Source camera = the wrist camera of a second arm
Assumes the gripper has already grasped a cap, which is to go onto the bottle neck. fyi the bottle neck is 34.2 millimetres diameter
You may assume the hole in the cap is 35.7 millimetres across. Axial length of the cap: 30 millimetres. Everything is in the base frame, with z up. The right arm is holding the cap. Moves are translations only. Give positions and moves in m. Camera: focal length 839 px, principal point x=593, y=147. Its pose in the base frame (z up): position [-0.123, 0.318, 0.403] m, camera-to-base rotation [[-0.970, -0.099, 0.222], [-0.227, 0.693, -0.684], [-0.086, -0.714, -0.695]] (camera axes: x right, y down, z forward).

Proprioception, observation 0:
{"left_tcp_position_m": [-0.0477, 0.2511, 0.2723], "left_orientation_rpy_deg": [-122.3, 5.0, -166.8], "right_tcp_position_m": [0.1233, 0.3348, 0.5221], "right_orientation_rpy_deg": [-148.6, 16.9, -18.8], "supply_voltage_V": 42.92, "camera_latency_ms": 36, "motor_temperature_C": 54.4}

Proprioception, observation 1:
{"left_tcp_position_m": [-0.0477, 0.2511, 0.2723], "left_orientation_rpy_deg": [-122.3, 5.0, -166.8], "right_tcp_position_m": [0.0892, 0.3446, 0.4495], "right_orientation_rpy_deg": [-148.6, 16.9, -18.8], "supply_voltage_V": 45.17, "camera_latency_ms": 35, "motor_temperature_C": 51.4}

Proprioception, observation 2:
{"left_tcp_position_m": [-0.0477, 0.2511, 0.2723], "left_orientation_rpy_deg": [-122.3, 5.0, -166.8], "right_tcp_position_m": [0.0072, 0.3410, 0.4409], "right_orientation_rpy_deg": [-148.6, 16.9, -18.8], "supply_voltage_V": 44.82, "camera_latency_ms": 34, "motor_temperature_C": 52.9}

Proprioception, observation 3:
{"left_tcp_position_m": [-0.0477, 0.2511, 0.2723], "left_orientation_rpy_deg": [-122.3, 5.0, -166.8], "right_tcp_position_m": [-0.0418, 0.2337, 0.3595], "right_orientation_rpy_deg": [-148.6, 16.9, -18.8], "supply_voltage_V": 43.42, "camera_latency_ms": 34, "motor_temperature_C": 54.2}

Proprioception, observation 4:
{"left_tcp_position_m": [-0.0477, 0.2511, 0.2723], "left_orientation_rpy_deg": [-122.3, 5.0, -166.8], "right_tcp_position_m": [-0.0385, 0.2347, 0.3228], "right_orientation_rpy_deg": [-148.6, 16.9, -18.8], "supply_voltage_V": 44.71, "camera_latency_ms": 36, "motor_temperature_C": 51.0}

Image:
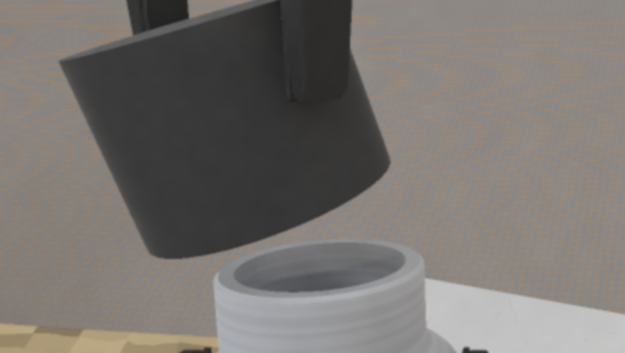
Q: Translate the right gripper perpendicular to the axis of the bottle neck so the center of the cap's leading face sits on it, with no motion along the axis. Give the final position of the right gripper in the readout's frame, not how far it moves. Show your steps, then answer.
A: Now at [-0.0385, 0.2347, 0.3228]
Move by [-0.0035, -0.0060, -0.0039]
x: -0.0385 - 0.0035 = -0.0420
y: 0.2347 - 0.0060 = 0.2287
z: 0.3228 - 0.0039 = 0.3189
=> [-0.0420, 0.2287, 0.3189]
